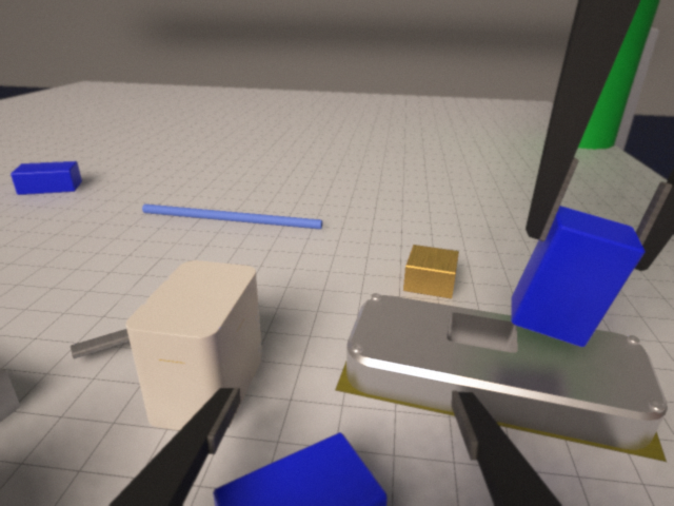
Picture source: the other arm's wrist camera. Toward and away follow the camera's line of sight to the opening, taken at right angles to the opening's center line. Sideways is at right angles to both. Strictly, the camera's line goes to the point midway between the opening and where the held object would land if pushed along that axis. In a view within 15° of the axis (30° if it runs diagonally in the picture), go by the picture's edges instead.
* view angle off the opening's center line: 50.9°
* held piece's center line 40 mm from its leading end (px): (595, 230)
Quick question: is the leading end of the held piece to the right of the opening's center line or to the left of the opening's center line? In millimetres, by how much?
right, 22 mm
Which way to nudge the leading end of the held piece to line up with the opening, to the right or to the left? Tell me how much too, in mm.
left, 22 mm
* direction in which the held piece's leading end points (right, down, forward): [-0.19, 0.82, 0.54]
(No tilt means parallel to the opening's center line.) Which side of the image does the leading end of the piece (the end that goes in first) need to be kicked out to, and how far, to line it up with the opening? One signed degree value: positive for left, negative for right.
-10.0°
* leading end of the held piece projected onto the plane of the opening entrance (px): (536, 353)
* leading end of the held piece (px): (545, 321)
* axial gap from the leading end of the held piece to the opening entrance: 16 mm
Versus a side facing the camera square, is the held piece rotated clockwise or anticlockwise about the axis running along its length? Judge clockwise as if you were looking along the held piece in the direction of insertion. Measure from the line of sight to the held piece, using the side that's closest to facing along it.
anticlockwise
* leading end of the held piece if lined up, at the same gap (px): (488, 300)
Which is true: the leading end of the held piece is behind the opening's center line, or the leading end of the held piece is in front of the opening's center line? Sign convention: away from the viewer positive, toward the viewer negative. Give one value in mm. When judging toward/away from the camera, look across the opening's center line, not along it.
-4
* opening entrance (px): (482, 331)
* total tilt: 10.6°
